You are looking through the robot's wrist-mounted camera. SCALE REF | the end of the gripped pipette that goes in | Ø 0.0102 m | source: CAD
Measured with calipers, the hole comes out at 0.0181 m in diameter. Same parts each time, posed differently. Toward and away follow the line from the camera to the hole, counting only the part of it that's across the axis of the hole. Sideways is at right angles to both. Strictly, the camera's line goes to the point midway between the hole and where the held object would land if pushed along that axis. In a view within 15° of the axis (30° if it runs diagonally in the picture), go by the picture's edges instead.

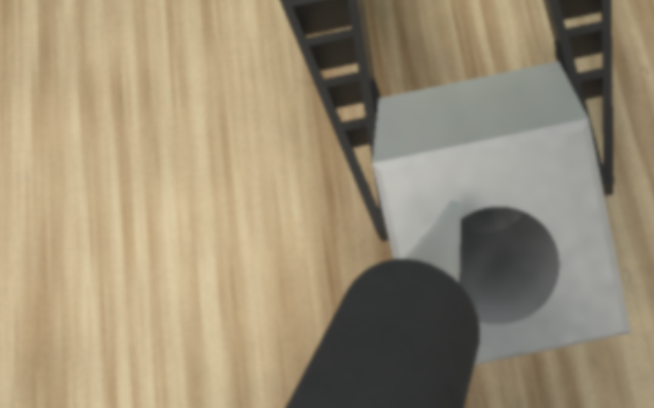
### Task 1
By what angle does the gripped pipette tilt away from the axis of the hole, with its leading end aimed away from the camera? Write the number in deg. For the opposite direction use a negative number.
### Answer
1.7

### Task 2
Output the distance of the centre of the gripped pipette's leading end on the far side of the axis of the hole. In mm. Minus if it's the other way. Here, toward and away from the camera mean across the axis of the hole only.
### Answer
-14

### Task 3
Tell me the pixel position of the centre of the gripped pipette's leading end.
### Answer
(453, 207)

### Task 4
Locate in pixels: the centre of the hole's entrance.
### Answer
(498, 265)

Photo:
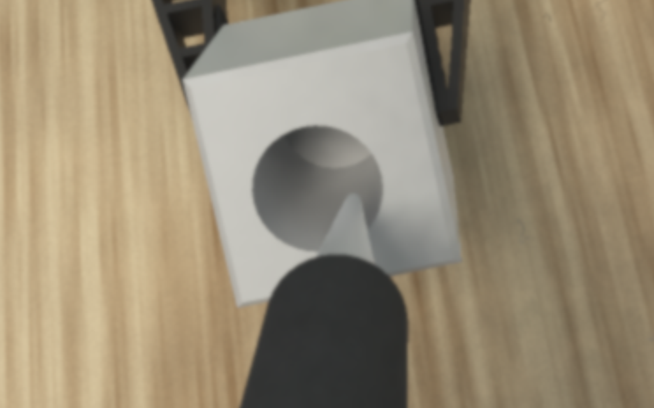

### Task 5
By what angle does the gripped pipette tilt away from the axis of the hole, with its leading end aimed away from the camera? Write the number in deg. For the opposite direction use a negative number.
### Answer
0.0

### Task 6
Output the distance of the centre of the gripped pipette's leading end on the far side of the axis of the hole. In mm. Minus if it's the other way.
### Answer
1

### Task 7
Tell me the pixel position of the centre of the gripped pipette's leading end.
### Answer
(353, 200)

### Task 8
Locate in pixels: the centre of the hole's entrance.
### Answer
(317, 189)

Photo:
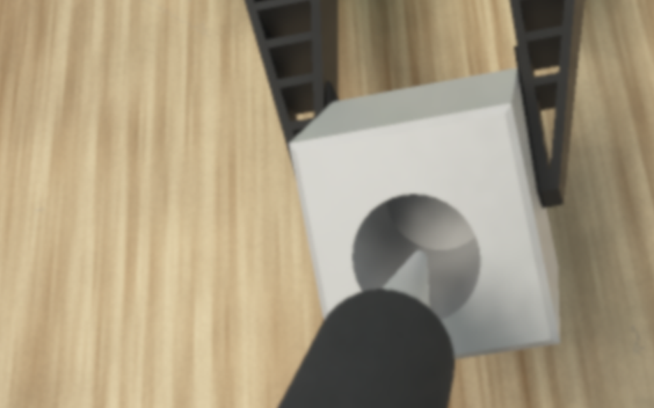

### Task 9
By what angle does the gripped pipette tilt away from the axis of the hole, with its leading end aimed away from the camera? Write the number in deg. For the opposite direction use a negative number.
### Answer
0.0

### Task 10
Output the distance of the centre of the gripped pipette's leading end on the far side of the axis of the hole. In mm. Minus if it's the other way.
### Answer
-1

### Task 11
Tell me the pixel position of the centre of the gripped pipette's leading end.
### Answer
(419, 258)

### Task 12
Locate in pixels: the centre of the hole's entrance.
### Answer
(415, 258)

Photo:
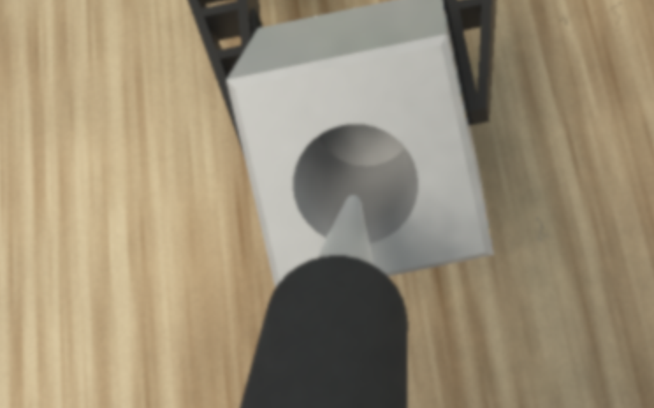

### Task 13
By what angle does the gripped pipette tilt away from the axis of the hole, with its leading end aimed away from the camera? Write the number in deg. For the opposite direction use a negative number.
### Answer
0.0

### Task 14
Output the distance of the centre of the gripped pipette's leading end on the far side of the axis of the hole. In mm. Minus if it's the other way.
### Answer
0

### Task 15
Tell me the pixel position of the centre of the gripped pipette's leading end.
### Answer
(353, 202)

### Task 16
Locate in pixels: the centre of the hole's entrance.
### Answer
(355, 184)

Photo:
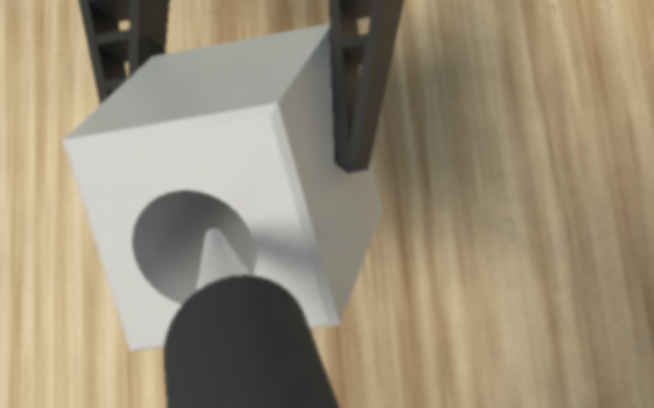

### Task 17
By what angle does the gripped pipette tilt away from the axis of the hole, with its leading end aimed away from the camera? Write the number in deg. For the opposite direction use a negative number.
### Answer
21.6

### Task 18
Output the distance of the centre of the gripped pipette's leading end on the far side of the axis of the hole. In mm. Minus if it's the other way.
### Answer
-5

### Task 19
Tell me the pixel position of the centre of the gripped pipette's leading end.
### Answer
(213, 235)

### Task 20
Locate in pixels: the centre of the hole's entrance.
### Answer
(193, 249)

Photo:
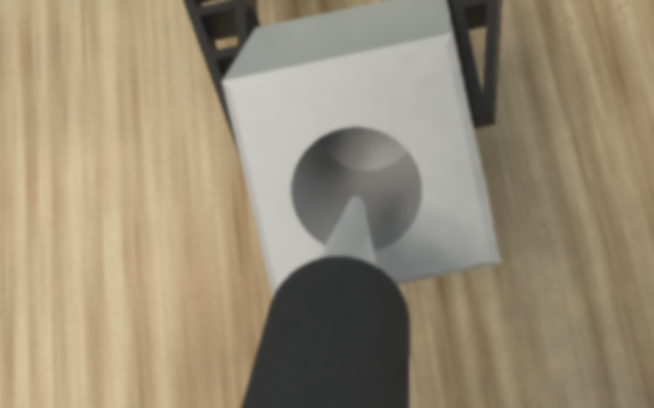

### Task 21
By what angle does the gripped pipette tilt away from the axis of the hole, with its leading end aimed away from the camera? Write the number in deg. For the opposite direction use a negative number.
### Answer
0.0

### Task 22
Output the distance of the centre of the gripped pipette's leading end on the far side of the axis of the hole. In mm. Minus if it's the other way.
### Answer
2

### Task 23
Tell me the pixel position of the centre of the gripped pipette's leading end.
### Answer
(356, 203)

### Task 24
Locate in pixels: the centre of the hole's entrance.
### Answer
(356, 190)

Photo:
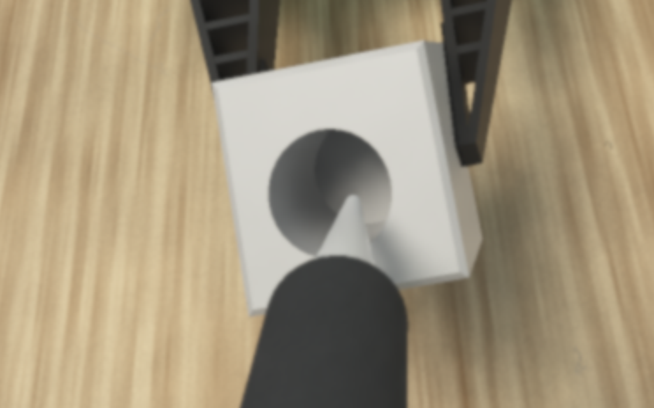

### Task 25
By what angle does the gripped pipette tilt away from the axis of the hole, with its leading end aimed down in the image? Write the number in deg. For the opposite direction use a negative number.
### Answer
-14.5

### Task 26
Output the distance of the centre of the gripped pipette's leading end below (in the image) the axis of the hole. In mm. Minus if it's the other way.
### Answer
1

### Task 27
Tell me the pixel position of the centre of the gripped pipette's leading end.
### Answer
(353, 202)

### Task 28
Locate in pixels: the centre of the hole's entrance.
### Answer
(329, 192)

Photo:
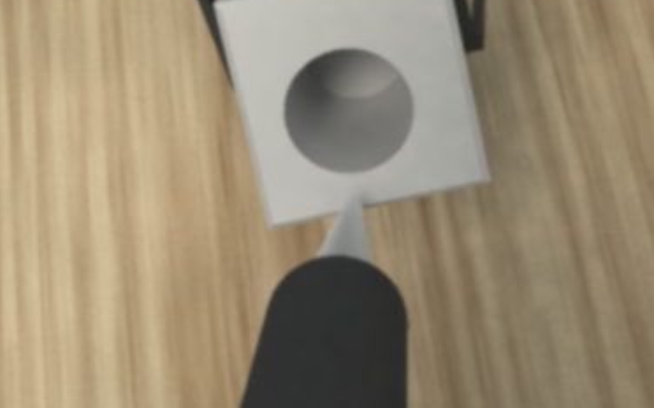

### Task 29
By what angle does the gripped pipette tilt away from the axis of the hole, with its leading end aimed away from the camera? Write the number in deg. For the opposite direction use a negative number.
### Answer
2.0

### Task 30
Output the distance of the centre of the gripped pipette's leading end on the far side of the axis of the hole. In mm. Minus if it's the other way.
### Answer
12

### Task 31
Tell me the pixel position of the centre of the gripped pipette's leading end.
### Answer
(353, 202)

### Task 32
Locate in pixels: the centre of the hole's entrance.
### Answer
(348, 111)
